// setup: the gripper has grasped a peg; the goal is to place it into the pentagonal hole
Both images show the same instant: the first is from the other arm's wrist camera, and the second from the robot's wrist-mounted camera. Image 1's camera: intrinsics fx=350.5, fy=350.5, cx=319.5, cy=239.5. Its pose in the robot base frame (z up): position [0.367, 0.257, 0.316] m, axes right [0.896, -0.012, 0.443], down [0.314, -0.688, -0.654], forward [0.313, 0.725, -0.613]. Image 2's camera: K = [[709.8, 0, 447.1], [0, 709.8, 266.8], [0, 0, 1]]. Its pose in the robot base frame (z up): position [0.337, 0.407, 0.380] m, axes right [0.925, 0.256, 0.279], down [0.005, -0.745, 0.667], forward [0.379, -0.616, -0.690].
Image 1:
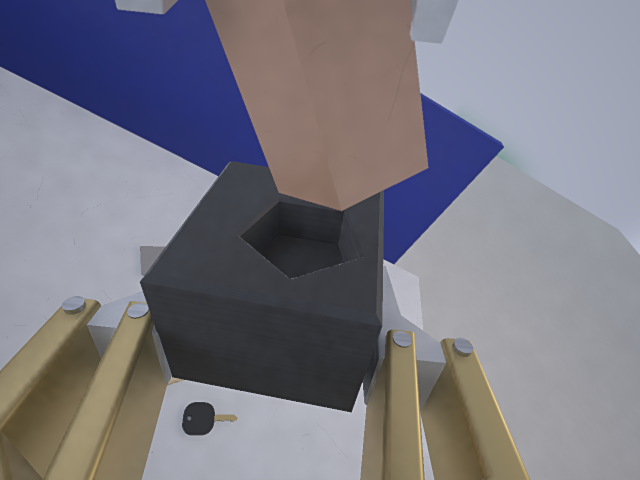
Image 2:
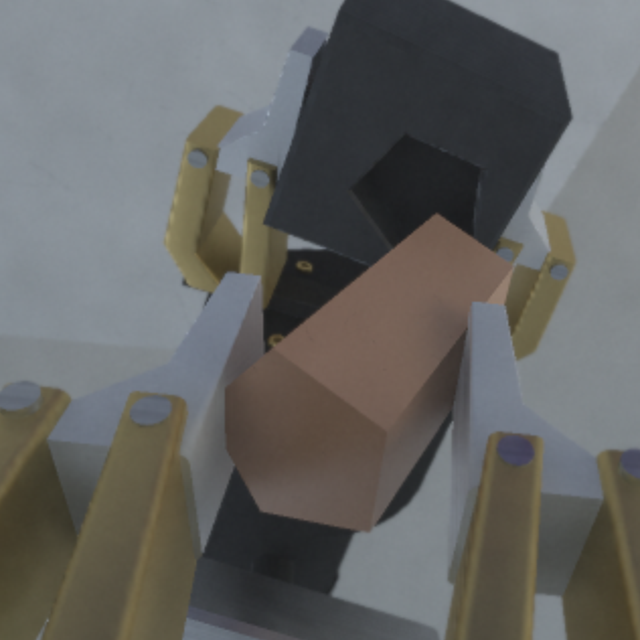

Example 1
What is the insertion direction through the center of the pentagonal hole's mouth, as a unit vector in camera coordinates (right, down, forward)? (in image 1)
[-0.10, 0.76, 0.64]

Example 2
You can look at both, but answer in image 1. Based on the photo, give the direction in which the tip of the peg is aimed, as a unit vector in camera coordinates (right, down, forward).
[0.27, 0.79, 0.55]

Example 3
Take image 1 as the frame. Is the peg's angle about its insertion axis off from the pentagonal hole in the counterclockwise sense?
No.

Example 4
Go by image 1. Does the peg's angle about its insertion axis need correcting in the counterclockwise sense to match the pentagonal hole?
Yes.

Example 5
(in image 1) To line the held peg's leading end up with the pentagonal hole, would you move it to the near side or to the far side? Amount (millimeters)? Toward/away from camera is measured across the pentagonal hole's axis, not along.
4 mm to the far side

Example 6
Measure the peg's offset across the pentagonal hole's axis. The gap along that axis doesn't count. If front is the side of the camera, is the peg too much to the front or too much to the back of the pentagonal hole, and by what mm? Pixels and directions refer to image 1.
Too much to the front, 4 mm.

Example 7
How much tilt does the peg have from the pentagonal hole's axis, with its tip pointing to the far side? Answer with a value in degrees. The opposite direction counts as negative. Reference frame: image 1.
-4

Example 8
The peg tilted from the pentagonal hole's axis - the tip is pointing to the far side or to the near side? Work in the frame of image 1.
Near side

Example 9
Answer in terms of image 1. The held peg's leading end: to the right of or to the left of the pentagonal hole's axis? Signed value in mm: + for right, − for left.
9

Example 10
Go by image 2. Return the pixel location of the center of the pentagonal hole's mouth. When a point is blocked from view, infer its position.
(421, 200)

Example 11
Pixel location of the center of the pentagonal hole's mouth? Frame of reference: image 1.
(303, 232)

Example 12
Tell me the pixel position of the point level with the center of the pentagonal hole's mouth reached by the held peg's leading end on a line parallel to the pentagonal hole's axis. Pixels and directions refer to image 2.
(451, 228)

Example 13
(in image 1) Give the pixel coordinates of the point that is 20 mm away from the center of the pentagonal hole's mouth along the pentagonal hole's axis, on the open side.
(310, 158)

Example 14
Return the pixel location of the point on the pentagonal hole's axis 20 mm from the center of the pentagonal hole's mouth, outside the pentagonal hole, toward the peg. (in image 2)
(412, 252)

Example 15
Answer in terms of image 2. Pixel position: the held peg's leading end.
(446, 285)

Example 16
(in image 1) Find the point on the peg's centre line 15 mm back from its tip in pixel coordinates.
(332, 92)

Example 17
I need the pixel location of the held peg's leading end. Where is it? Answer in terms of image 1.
(351, 169)

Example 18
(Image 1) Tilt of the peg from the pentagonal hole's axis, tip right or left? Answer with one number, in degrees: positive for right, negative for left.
22

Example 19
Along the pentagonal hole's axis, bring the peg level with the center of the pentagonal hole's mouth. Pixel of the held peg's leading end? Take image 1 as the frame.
(337, 248)
